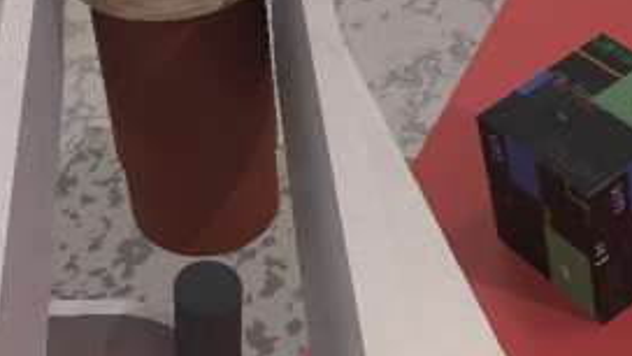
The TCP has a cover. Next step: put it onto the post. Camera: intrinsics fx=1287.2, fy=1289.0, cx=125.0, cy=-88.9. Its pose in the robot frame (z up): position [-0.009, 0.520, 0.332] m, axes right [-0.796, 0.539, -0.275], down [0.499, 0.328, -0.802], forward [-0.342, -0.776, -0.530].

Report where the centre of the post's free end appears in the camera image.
[207, 287]
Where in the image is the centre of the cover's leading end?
[205, 201]
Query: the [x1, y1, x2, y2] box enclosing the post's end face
[173, 260, 242, 315]
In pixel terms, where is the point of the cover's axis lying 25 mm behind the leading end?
[181, 29]
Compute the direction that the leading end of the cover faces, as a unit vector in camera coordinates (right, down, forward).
[0.13, 0.83, 0.54]
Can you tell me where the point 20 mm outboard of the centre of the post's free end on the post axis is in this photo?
[206, 166]
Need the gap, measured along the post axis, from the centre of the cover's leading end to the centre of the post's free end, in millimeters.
12 mm
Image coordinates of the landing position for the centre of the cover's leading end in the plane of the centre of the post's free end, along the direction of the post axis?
[206, 274]
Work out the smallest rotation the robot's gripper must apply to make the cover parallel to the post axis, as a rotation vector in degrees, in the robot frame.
[-4, -3, 0]
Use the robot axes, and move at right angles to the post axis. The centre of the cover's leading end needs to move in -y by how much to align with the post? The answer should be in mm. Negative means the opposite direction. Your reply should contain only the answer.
-2
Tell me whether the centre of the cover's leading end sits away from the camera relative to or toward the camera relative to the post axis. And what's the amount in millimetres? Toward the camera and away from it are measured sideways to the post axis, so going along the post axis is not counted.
Away, 2 mm
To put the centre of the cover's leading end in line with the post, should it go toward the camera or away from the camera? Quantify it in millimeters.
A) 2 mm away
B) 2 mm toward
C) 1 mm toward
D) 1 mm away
B
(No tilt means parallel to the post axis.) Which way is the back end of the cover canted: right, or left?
It's canted left.
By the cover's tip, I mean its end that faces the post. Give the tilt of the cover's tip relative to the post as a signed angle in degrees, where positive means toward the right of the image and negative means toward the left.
+5°
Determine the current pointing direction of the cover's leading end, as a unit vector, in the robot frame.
[0.13, -0.07, -0.99]
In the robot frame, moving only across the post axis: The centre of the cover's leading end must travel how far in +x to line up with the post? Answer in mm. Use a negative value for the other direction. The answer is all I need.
+1
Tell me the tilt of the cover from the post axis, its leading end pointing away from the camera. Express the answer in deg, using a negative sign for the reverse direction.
-1
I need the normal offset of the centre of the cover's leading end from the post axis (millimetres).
2 mm
